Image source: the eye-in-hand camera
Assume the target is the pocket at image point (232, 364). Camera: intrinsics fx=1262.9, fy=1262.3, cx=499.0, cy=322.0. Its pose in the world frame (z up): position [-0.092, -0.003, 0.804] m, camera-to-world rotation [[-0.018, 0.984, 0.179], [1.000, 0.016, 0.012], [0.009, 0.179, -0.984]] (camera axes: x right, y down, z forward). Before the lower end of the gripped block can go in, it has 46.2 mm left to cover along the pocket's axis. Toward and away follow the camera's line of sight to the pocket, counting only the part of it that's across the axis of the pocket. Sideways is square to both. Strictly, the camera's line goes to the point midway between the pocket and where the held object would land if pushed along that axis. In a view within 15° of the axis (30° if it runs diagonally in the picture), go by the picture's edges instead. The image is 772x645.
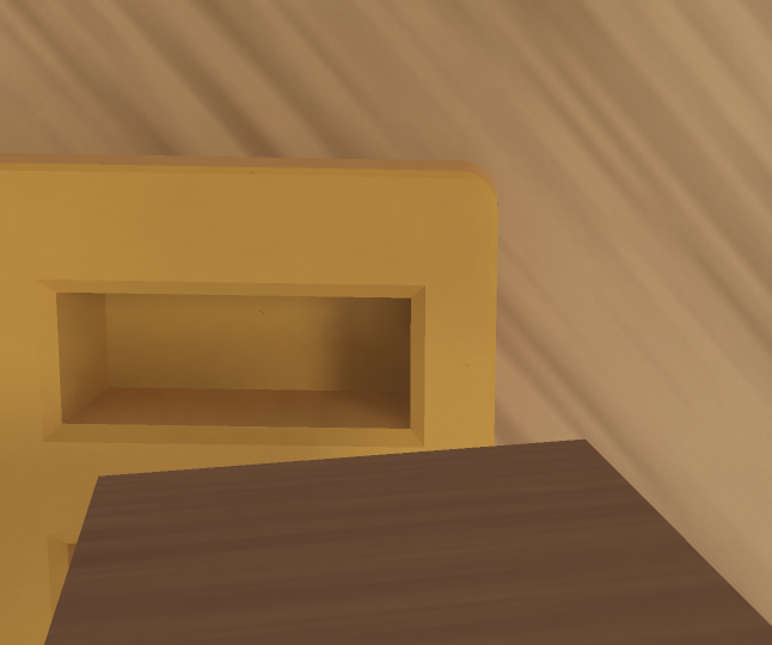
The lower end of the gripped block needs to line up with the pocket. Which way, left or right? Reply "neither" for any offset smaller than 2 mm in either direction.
left
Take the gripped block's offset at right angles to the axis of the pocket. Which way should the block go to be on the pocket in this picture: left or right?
left
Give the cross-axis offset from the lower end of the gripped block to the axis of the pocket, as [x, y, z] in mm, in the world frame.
[-7.0, -20.8, 0.0]
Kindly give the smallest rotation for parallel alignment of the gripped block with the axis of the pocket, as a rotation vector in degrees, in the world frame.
[11, 0, 0]
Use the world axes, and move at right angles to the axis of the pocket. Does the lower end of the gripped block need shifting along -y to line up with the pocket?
yes
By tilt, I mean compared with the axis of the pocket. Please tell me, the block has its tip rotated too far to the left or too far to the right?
Too far to the left.
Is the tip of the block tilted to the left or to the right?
The tip is tilted to the left.
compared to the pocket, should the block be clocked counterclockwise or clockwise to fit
clockwise
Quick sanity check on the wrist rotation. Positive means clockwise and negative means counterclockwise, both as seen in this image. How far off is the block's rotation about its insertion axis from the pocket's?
-2°
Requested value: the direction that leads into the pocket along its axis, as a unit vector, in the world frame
[0.00, 0.00, -1.00]
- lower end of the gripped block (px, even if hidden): (354, 540)
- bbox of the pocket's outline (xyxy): [50, 294, 409, 432]
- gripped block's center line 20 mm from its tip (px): (378, 626)
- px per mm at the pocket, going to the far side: 7.4
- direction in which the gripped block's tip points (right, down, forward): [-0.21, -0.19, 0.96]
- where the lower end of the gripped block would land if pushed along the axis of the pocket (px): (390, 418)
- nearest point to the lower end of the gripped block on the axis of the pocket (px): (135, 467)
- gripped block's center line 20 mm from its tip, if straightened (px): (328, 626)
